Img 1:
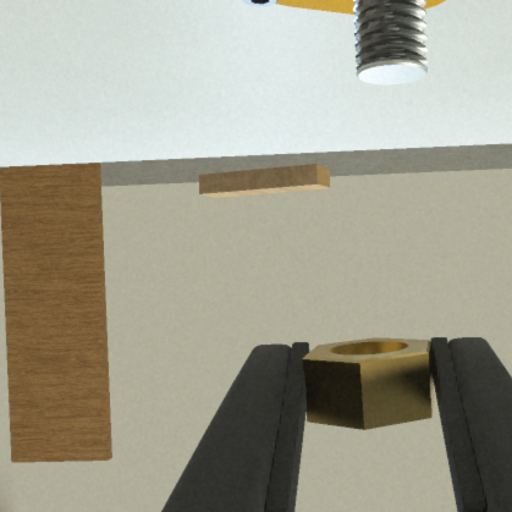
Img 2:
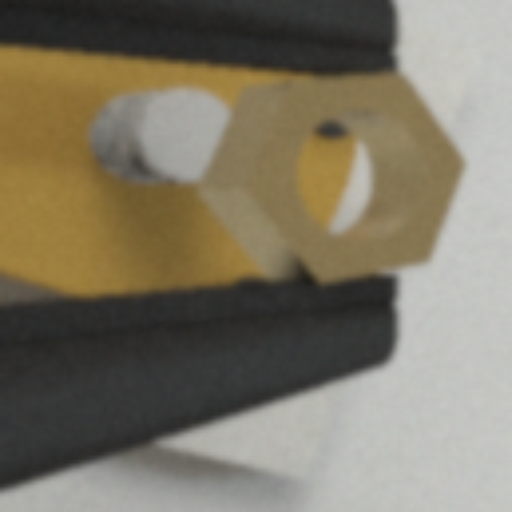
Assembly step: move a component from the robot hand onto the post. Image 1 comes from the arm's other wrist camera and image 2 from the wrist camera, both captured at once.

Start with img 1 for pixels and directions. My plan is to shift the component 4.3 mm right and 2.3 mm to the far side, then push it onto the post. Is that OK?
No. Tilt the component's back end 5° to the near side, pivoting on its leading end. Then make that move, and push it straight on.
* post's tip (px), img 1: (392, 75)
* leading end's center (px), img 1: (369, 347)
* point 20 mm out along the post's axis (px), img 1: (397, 224)
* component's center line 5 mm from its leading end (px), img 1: (371, 385)
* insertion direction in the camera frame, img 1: [-0.03, -1.00, -0.02]
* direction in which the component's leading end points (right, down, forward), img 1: [-0.06, -0.99, -0.10]
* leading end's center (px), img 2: (311, 178)
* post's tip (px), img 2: (190, 135)
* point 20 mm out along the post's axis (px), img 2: (264, 131)
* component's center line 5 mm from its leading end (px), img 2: (341, 176)
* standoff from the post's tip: 36.3 mm
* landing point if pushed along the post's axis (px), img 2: (166, 177)
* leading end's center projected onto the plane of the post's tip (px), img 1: (359, 71)
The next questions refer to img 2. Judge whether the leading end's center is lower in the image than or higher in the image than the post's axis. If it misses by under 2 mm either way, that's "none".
lower
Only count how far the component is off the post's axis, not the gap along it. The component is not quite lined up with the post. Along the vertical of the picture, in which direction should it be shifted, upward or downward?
Upward
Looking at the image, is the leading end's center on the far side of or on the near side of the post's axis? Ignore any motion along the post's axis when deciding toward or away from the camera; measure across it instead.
near side
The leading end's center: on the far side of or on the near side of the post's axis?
near side
